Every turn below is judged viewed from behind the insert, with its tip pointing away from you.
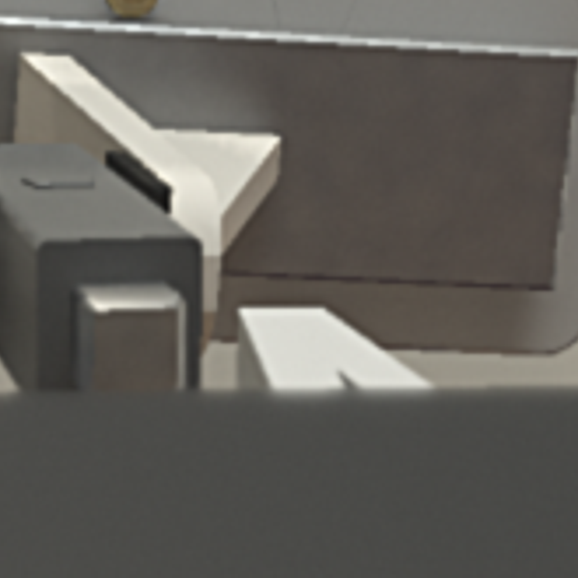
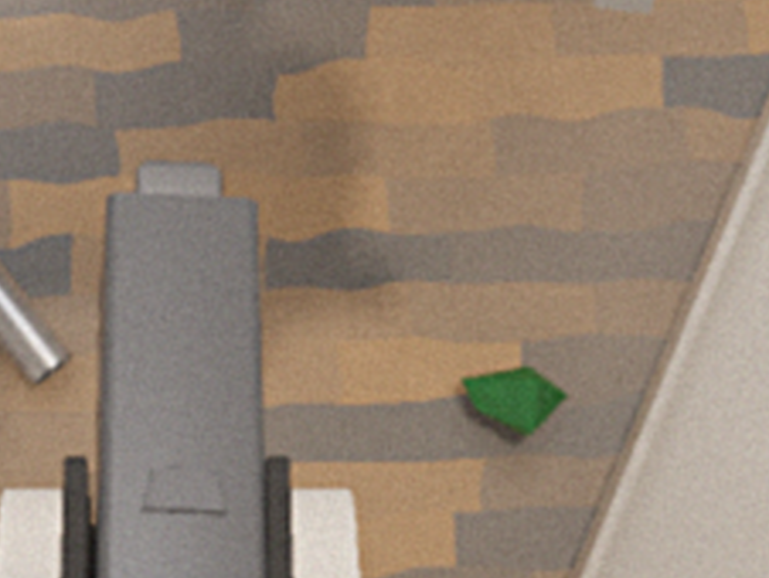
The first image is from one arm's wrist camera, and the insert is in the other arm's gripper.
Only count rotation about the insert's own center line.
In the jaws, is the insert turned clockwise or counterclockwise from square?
clockwise
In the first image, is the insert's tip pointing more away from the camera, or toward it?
toward
